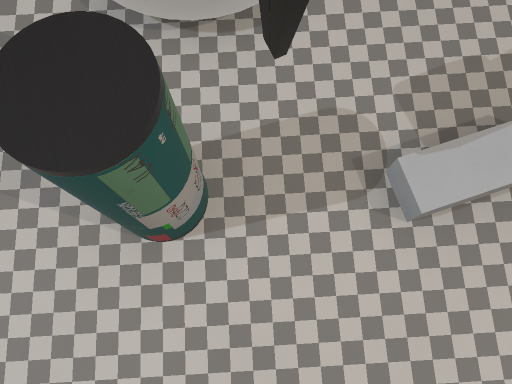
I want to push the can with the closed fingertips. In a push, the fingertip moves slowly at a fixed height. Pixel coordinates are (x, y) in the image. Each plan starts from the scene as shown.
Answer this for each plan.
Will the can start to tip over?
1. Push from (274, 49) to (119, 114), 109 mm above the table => Yes.
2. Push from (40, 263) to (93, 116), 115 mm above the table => Yes.
